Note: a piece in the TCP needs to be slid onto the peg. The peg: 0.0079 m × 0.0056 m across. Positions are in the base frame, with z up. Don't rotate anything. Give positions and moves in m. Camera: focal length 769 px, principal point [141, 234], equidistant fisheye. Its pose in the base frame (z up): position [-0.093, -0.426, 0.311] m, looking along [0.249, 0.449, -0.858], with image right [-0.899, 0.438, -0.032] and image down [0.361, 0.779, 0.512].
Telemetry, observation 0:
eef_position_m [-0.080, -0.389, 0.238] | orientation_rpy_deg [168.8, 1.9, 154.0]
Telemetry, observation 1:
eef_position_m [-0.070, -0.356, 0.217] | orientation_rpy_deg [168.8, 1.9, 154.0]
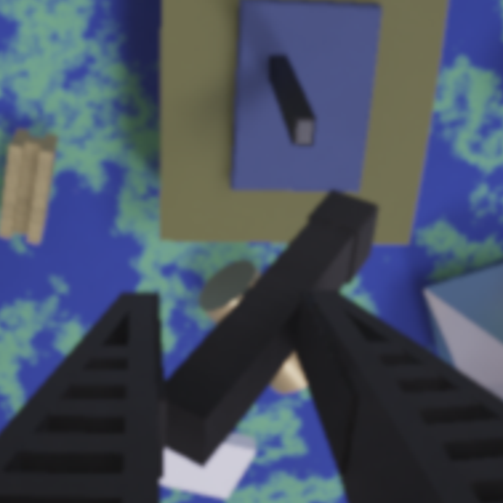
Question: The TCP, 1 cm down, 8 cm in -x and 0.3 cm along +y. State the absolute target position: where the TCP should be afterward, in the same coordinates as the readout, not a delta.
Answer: [-0.150, -0.353, 0.207]

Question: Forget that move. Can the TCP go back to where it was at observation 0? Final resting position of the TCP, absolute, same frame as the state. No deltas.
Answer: [-0.080, -0.389, 0.238]
